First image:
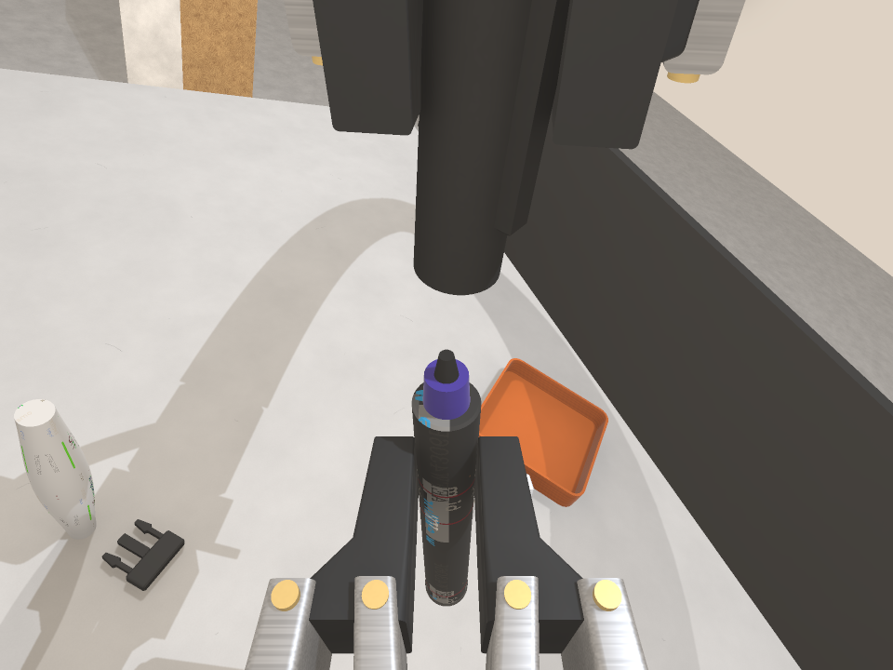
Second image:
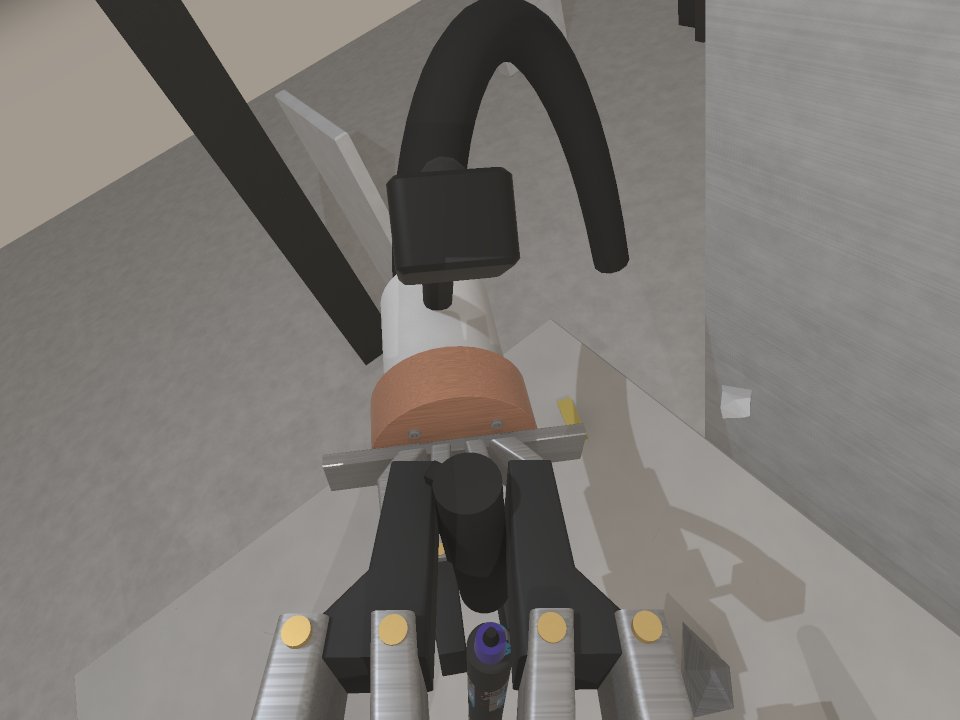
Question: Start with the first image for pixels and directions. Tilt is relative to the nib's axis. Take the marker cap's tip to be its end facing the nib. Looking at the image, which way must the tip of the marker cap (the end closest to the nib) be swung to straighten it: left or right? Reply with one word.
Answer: right

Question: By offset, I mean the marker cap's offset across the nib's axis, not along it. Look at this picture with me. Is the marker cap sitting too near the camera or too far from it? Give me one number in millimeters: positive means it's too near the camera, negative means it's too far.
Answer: +4.0 mm

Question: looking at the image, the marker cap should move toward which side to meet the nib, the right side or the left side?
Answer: the left side

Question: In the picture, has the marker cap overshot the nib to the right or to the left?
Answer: It has overshot to the right.
